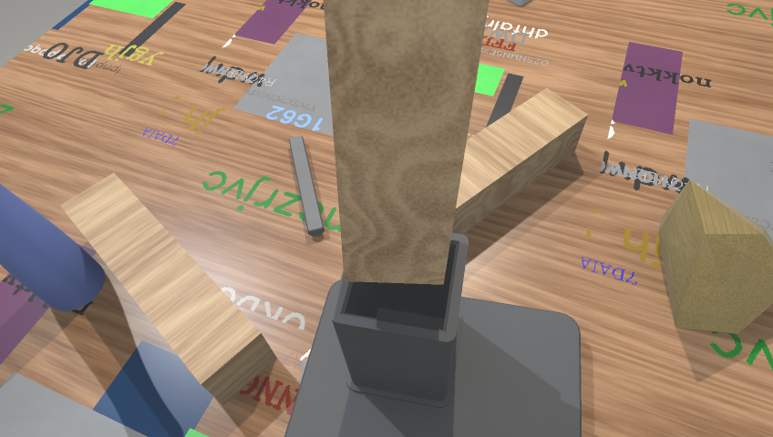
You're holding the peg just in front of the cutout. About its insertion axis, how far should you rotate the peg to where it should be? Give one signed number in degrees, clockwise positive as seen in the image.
+10°

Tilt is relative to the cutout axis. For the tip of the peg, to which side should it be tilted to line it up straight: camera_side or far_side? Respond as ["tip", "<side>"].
["tip", "far_side"]

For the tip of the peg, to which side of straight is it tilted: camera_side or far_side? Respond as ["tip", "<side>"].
["tip", "camera_side"]

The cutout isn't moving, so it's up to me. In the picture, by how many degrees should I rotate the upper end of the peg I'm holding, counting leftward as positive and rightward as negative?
4°

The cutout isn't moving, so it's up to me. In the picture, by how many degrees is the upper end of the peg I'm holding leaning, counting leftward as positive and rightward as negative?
-4°

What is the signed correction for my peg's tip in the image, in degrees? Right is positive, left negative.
4°

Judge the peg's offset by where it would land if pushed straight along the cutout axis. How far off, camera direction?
4 mm too far from the camera.

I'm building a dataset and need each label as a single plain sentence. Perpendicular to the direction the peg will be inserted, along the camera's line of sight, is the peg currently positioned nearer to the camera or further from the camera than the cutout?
It is positioned further from the camera.

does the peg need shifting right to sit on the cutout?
yes

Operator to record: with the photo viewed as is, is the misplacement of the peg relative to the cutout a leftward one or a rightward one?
Leftward

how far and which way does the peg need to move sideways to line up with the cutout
2 mm right
